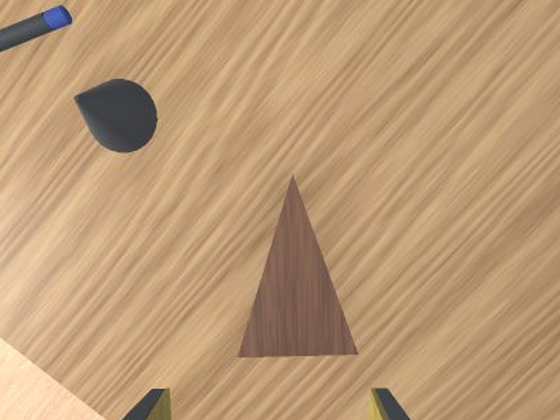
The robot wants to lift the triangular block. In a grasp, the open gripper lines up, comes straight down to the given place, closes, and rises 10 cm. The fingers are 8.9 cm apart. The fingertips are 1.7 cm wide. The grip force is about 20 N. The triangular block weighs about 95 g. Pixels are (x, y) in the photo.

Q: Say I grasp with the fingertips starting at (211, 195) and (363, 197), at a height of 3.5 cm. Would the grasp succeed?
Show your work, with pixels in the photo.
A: Way in: clear.
The fingers overlap it by 0.4 cm from their tips.
Width at the pads: 1.3 cm
Once gripped, the pads press on it about 20° from head-on.
Weight: about 95 g
Center of mass: (295, 289), 6.0 cm horizontally from the middle of where it's gripped
The pads can hold that.
Answer: Yes
